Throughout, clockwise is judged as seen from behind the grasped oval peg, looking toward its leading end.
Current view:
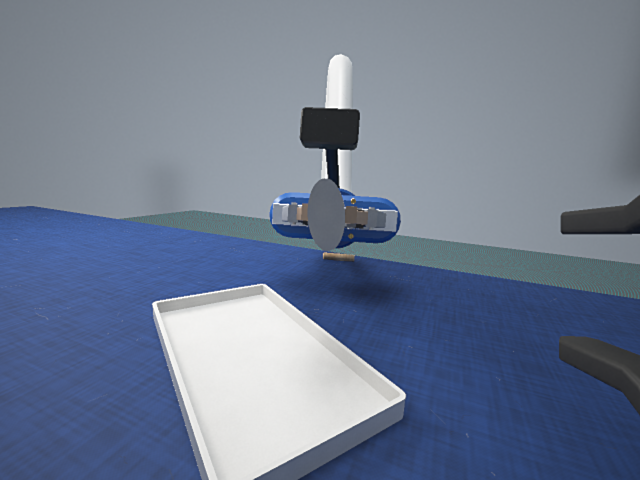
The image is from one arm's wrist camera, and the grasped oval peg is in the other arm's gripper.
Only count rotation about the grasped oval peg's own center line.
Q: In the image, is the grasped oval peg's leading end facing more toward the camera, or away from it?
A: toward
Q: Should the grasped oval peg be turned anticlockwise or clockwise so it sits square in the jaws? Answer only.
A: anticlockwise
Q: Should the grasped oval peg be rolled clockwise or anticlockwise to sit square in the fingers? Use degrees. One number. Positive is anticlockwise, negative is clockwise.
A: 6
